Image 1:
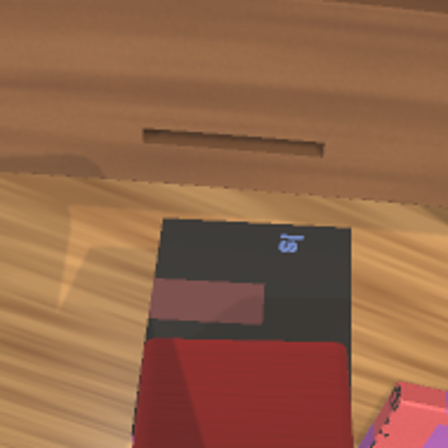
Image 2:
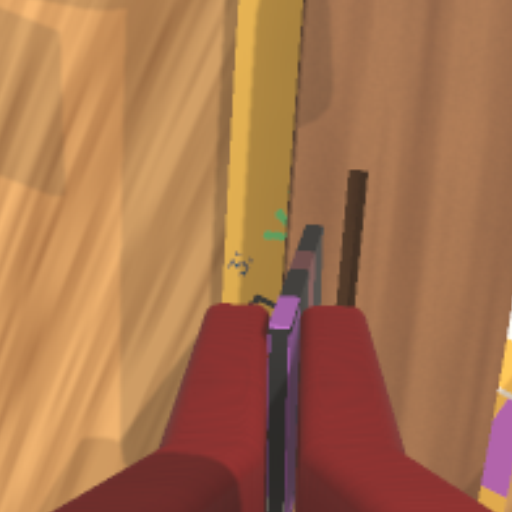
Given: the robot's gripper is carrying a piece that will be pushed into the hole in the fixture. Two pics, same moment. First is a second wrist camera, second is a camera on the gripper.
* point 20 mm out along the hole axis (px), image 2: (357, 318)
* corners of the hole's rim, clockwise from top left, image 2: (348, 169), (368, 170), (350, 345), (332, 344)
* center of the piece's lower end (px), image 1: (256, 226)

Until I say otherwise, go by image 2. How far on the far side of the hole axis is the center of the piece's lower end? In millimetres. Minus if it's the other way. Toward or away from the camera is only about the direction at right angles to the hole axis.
3

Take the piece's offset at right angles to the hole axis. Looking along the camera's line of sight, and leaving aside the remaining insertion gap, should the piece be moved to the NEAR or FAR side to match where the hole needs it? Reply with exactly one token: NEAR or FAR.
NEAR
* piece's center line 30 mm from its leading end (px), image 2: (279, 431)
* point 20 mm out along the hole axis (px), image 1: (222, 244)

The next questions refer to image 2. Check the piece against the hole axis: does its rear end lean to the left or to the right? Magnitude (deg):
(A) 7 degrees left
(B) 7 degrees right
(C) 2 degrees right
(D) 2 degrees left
A

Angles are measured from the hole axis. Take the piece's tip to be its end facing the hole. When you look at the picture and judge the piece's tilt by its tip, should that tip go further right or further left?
The tip should go further left.

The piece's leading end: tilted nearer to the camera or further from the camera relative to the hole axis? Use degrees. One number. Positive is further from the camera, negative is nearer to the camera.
1
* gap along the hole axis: 11 mm

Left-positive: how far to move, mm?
-5 mm
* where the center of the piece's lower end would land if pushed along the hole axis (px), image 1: (260, 173)
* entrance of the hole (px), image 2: (349, 259)
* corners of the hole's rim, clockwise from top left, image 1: (142, 128), (325, 142), (323, 157), (142, 143)

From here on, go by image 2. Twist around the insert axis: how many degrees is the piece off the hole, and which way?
3°, counterclockwise

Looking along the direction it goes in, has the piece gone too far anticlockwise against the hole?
Yes
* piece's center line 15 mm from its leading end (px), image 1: (249, 322)
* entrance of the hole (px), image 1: (233, 142)
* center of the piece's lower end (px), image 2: (311, 317)
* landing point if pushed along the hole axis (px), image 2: (310, 285)
